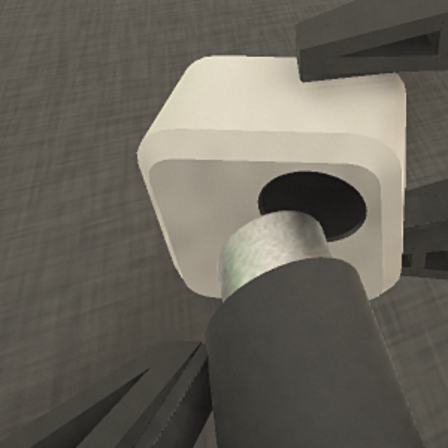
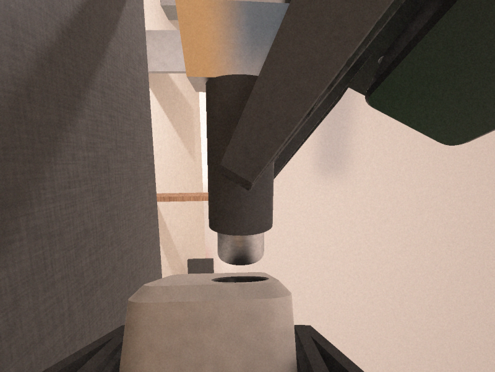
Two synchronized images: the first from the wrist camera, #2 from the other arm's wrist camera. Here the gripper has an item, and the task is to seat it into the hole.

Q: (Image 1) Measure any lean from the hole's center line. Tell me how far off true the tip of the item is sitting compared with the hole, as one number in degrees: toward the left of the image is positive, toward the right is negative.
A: 25°

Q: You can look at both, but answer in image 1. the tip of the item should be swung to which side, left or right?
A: right
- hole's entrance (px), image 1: [312, 208]
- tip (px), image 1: [271, 246]
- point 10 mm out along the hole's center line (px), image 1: [294, 291]
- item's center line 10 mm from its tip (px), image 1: [292, 334]
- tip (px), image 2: [240, 254]
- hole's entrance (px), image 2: [240, 278]
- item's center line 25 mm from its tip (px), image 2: [240, 151]
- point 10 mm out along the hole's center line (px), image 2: [239, 233]
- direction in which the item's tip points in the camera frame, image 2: [0.00, 0.99, 0.15]
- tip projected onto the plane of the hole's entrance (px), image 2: [241, 277]
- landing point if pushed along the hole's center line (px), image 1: [282, 206]

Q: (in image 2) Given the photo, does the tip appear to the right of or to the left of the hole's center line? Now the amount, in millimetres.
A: 0.2 mm right

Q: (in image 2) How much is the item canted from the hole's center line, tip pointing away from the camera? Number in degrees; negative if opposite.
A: 26

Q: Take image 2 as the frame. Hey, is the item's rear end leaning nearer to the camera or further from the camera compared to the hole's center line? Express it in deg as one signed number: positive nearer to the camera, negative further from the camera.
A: 26
